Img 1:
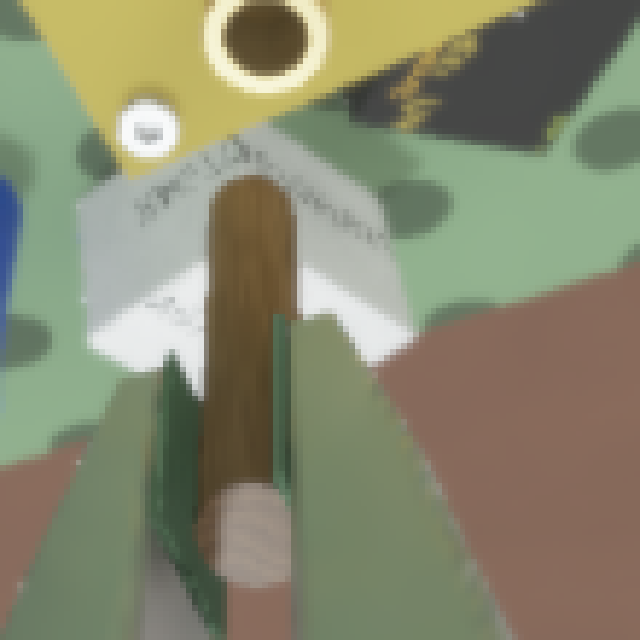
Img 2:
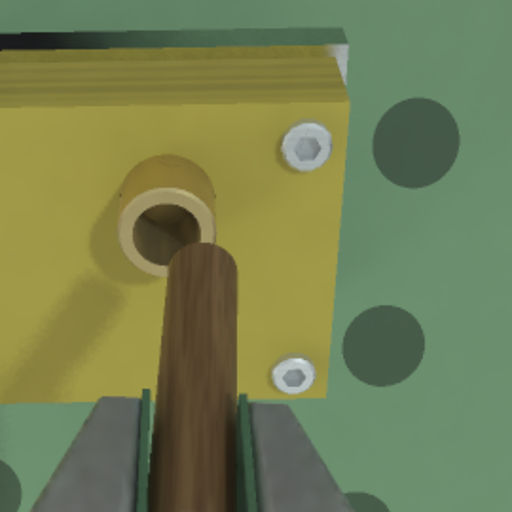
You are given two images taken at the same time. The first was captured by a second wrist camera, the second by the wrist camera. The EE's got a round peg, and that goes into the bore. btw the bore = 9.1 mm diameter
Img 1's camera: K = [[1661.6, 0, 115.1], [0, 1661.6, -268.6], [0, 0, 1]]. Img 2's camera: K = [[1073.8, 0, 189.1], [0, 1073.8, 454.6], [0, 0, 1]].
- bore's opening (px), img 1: (265, 37)
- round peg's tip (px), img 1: (251, 214)
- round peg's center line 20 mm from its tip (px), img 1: (253, 341)
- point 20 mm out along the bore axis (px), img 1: (263, 138)
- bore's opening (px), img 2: (166, 235)
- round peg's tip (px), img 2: (202, 273)
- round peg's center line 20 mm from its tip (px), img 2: (197, 381)
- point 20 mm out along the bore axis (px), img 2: (165, 316)
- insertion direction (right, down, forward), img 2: [-0.01, -0.63, 0.77]
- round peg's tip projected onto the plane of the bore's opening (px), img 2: (199, 192)
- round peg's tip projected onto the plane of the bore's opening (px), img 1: (255, 103)

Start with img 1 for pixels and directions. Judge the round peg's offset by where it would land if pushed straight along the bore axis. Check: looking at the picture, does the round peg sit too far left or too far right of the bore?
Too far left

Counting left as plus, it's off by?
0.9 mm

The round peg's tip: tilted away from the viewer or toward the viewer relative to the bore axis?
away

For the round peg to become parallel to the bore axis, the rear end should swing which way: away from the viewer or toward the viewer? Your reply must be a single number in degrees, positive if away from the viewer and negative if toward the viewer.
3

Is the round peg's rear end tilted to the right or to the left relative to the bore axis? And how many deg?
1° right

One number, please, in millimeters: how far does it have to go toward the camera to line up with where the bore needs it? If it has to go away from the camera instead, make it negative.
+7.5 mm

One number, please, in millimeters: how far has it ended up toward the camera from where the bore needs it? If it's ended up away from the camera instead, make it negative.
-7.5 mm
